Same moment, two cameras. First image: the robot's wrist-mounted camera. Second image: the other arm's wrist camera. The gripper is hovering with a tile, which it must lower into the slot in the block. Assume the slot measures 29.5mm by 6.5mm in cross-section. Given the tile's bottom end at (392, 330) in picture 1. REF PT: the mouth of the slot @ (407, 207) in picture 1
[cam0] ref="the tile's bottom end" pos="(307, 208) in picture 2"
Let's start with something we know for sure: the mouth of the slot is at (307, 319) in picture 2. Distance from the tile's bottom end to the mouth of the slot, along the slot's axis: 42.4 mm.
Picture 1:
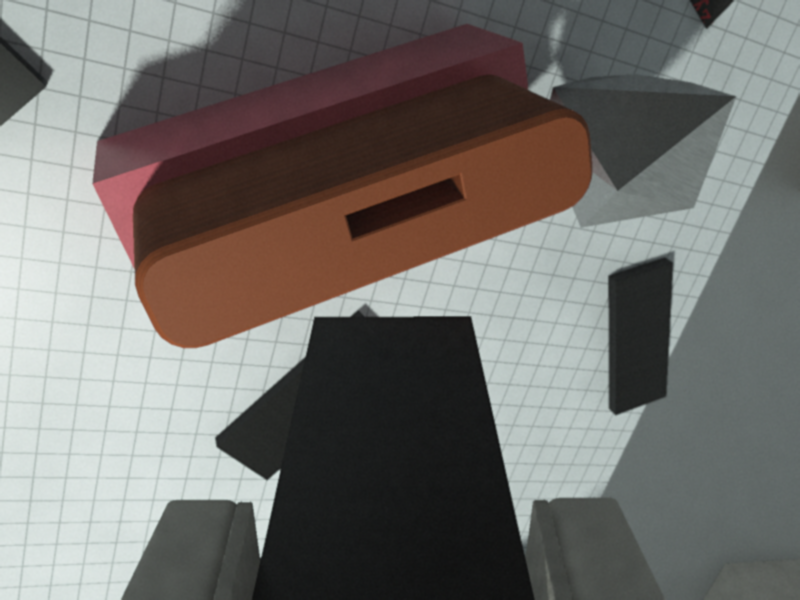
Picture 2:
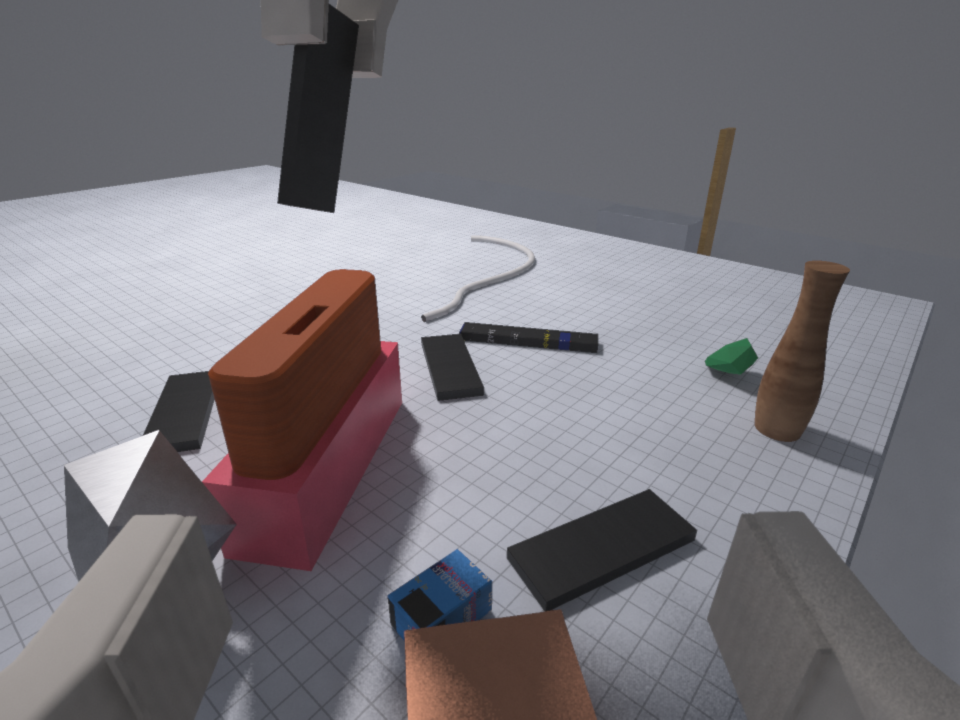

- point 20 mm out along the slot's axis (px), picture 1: (437, 239)
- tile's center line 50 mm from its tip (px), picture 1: (393, 517)
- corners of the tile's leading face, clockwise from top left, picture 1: (314, 315), (471, 315), (469, 344), (315, 344)
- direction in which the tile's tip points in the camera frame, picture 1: [-0.01, -0.41, 0.91]
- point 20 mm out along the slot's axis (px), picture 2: (300, 274)
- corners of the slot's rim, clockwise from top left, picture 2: (283, 333), (314, 305), (328, 306), (298, 334)
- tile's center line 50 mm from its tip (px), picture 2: (322, 82)
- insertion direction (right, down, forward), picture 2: [0.00, 0.89, 0.46]
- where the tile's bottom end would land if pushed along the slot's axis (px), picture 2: (320, 302)
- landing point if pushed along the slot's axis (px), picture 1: (336, 241)
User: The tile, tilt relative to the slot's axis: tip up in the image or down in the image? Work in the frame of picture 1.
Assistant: down
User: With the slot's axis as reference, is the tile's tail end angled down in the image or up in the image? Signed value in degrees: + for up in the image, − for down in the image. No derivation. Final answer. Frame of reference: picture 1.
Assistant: 3.8
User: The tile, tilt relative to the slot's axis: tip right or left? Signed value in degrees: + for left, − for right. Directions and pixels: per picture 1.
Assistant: -18.2
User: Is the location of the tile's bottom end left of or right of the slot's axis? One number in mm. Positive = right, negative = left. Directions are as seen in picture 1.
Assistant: -17.6
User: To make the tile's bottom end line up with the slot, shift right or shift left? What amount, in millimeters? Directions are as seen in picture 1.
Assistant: right, 17.6 mm
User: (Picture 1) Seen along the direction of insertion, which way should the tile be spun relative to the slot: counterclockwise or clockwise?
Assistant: It should be spun counterclockwise.
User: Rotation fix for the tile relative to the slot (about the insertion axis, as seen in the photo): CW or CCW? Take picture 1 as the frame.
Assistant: CCW
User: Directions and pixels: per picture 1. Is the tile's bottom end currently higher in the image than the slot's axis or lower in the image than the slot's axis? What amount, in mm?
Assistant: lower, 6.6 mm
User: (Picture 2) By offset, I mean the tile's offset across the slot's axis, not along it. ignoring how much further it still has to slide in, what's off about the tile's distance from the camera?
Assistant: it's too far
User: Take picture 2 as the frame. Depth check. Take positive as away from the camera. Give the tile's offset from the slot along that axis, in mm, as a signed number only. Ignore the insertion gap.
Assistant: +17.6
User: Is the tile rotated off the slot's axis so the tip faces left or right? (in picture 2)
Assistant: left
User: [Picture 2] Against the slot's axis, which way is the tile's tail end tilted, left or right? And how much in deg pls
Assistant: right, 14.7°
